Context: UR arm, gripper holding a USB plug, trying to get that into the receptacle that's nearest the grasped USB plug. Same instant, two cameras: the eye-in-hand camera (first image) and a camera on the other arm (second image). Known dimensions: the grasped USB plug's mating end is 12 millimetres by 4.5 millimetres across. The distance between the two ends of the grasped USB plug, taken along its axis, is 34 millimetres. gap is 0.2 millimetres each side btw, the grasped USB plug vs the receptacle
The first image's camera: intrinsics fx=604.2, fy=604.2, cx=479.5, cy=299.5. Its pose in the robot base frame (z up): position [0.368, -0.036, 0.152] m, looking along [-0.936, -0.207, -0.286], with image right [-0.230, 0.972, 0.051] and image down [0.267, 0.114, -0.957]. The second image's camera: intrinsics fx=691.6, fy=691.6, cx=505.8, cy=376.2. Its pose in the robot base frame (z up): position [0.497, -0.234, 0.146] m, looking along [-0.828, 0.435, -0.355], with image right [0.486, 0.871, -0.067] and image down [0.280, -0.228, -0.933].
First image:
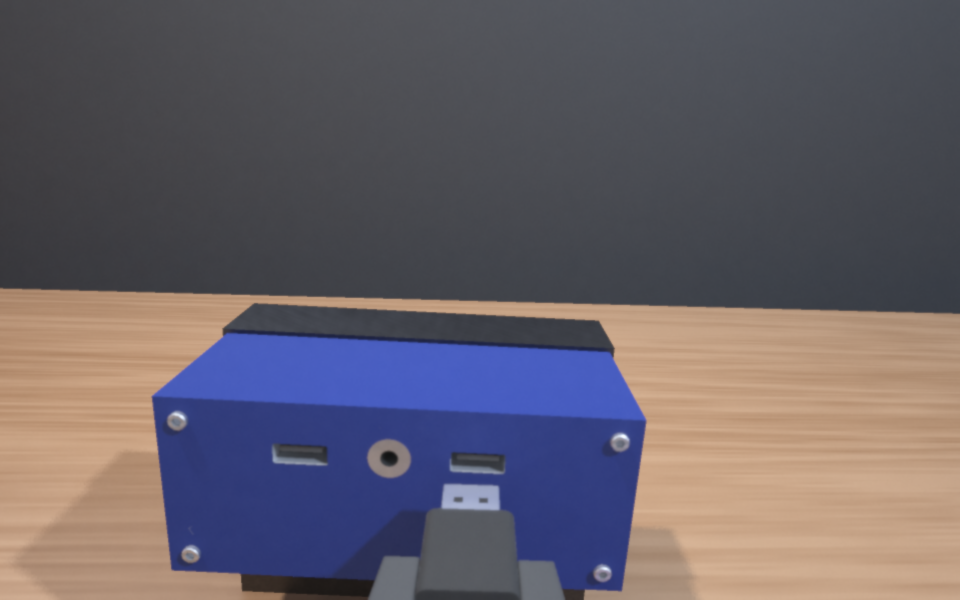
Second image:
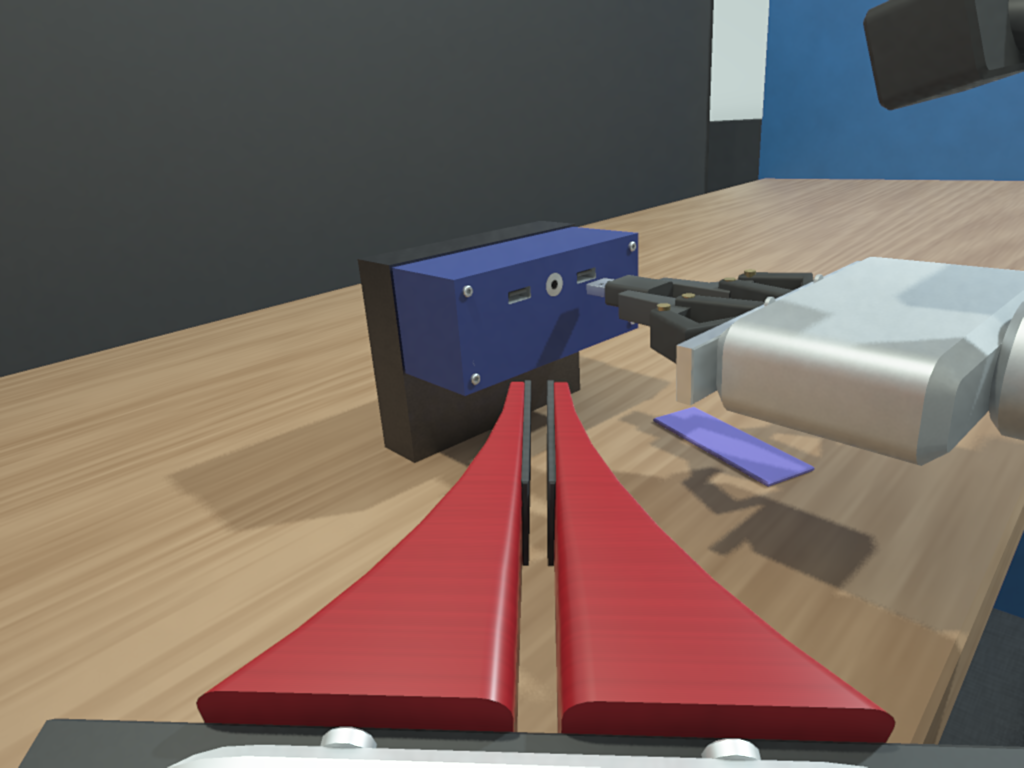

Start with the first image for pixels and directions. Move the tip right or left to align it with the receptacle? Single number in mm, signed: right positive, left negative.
1
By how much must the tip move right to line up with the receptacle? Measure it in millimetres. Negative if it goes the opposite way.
1
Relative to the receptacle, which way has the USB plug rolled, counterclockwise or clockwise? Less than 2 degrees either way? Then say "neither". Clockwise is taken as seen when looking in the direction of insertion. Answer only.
neither
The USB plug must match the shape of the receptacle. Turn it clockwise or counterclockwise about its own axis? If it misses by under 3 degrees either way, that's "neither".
neither
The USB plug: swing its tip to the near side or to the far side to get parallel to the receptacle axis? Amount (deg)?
0.0 degrees
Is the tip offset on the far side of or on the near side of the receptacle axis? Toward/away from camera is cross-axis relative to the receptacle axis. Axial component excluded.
far side
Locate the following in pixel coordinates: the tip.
(471, 493)
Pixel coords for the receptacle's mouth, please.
(477, 462)
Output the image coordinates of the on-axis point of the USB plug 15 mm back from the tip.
(469, 538)
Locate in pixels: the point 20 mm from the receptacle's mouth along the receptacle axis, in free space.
(477, 518)
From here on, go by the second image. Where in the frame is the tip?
(595, 286)
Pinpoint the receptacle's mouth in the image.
(586, 275)
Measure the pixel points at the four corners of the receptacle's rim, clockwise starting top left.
(576, 272), (595, 267), (595, 278), (577, 283)
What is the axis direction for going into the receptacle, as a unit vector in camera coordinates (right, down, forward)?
[-0.67, -0.22, 0.71]
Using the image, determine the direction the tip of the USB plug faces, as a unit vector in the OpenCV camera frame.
[-0.67, -0.22, 0.71]
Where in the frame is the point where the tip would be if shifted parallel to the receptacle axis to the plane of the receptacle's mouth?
(584, 284)
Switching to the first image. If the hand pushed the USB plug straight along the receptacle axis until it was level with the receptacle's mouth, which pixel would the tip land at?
(471, 477)
